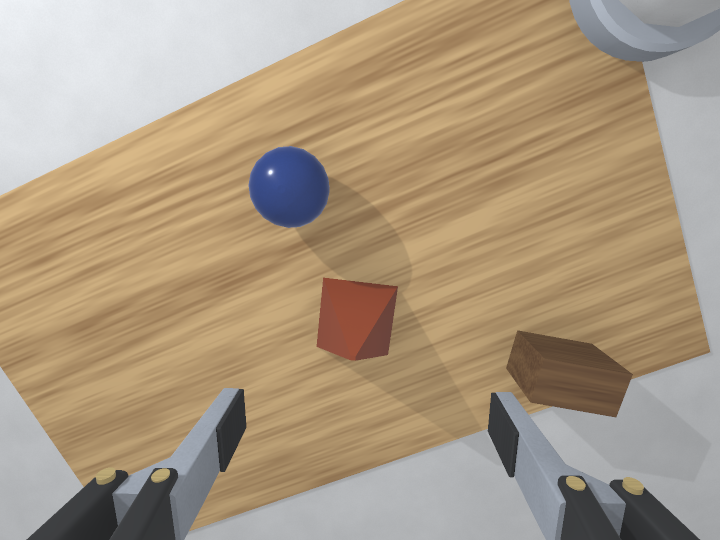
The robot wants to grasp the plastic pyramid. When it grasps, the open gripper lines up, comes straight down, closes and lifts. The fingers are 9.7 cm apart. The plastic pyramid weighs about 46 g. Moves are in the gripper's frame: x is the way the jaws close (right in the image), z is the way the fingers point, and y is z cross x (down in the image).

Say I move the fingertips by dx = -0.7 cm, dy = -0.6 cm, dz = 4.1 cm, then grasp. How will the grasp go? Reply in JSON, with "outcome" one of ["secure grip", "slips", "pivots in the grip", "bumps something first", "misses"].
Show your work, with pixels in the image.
Open fingertips: (256, 350) and (450, 352)
Their height above the table: 6.6 cm
Way in: clear.
Between the pads: nothing. They close 0.6 cm short of it.
Answer: {"outcome": "misses"}

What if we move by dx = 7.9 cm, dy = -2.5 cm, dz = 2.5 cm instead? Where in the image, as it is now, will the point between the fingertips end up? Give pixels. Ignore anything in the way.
(546, 329)

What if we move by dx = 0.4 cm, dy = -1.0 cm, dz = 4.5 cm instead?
(374, 339)
